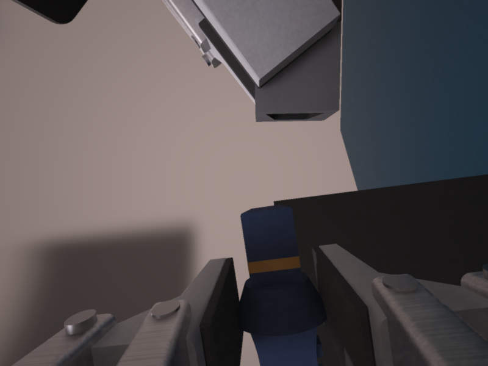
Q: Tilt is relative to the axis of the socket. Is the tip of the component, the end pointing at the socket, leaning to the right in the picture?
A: No

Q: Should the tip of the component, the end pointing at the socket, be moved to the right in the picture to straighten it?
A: Yes

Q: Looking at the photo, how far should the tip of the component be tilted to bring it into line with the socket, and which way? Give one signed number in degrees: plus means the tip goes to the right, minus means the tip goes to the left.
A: 8.5°

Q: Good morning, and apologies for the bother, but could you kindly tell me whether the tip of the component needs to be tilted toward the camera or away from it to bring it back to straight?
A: Toward

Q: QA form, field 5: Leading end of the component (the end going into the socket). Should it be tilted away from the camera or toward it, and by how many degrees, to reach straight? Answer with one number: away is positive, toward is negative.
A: -1.9°

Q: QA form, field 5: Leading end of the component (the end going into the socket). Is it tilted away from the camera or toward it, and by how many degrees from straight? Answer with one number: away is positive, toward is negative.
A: 1.9°

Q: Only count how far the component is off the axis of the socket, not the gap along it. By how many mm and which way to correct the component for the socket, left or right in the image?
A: 7.5 mm right

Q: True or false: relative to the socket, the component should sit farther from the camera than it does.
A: True

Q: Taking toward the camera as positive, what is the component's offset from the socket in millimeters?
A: 5.1 mm

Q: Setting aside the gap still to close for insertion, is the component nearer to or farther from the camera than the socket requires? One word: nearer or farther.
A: nearer
